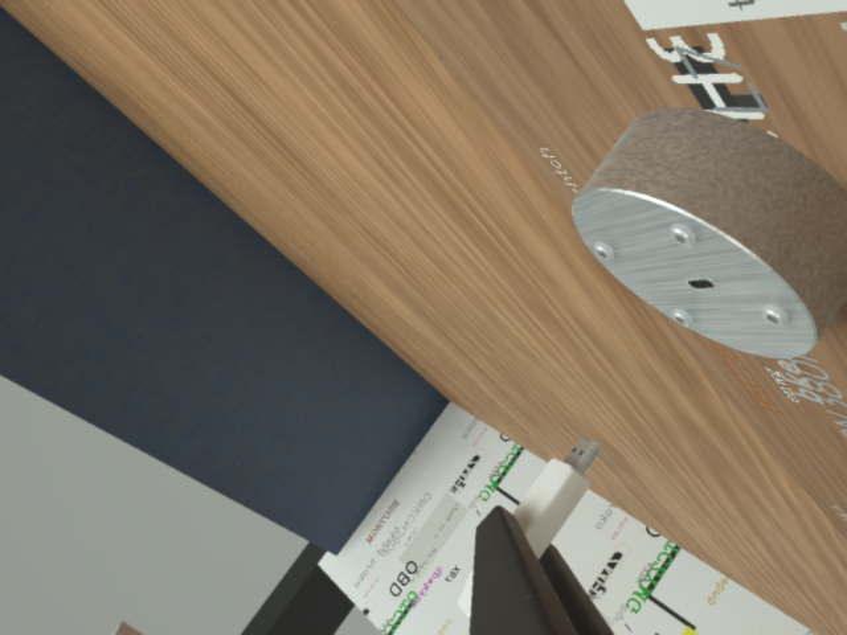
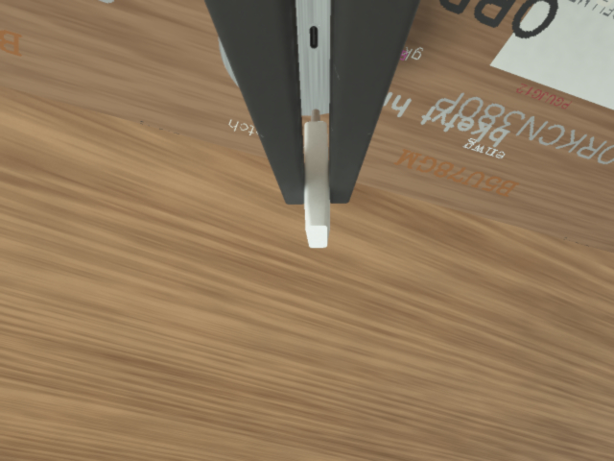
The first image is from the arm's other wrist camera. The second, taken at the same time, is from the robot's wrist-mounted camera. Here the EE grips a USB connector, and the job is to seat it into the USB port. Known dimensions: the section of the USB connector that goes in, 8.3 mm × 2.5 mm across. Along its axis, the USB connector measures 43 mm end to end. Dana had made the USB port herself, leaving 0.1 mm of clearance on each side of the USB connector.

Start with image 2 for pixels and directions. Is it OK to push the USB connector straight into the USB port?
Yes. It's lined up and straight, so slide it straight in.
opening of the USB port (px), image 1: (701, 284)
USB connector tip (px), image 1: (591, 442)
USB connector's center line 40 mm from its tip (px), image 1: (478, 602)
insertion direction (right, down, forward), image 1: [0.60, -0.79, 0.14]
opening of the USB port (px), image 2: (313, 37)
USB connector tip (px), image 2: (315, 120)
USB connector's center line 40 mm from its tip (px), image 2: (317, 227)
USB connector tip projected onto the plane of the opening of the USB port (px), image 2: (314, 37)
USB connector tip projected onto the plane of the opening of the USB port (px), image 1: (701, 284)
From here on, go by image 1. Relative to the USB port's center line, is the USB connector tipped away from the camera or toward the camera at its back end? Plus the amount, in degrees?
0.0°
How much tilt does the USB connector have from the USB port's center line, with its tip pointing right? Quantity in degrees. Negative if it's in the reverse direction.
0.1
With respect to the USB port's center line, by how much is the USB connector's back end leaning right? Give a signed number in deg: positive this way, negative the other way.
-0.1
